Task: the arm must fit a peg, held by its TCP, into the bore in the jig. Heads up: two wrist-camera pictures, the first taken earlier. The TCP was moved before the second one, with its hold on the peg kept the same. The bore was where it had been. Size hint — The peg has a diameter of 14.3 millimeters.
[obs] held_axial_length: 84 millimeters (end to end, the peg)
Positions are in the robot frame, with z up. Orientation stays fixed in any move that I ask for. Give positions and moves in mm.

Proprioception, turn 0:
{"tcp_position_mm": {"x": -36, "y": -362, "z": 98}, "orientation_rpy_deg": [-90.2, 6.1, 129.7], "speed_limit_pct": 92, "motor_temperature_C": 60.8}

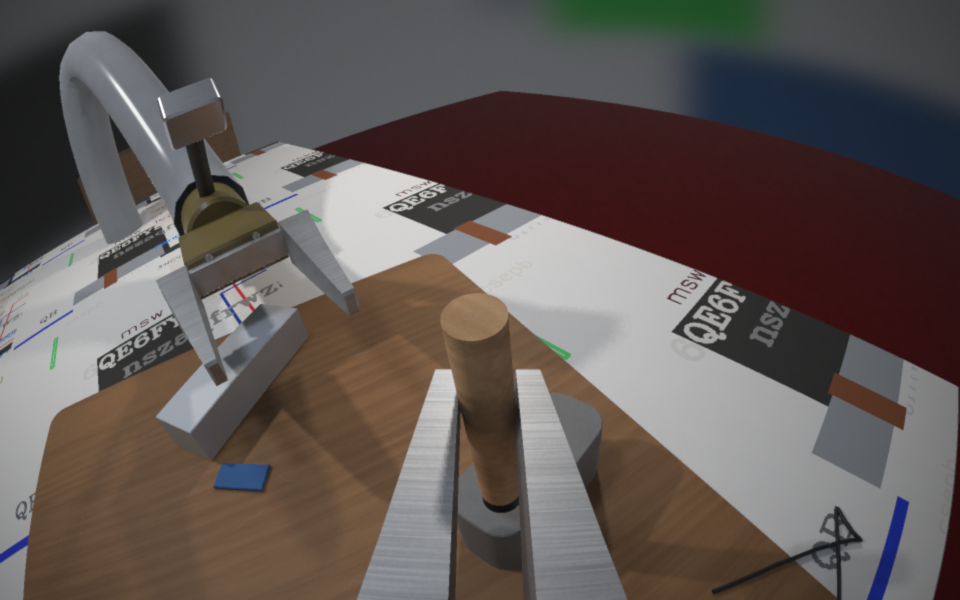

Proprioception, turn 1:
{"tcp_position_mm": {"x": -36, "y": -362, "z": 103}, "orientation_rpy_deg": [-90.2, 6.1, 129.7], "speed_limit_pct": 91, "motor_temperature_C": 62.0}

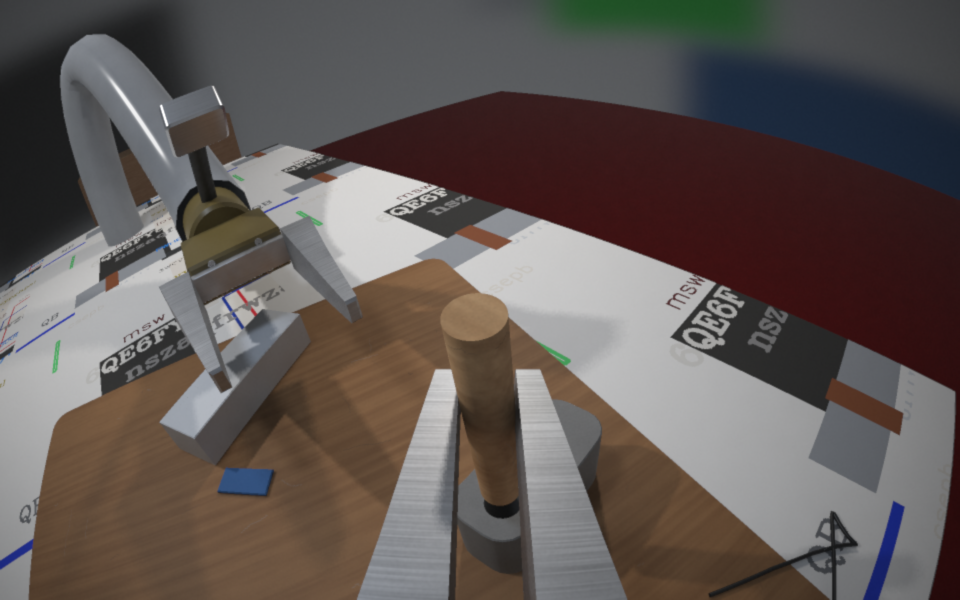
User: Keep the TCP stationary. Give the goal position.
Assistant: {"x": -36, "y": -362, "z": 103}
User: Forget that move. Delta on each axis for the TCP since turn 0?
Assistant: {"x": 0, "y": 0, "z": 5}
